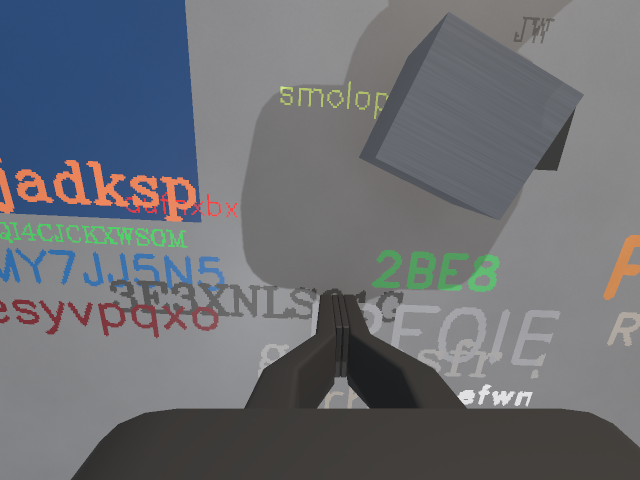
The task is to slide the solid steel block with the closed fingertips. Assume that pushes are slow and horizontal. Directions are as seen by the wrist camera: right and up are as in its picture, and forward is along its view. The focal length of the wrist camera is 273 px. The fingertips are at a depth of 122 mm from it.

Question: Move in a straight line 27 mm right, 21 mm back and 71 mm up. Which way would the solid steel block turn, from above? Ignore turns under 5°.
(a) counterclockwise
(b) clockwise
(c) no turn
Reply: b

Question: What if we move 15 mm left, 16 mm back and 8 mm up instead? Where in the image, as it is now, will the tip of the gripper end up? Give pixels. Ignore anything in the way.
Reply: [300, 308]

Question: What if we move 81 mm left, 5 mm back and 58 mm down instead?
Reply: [150, 455]
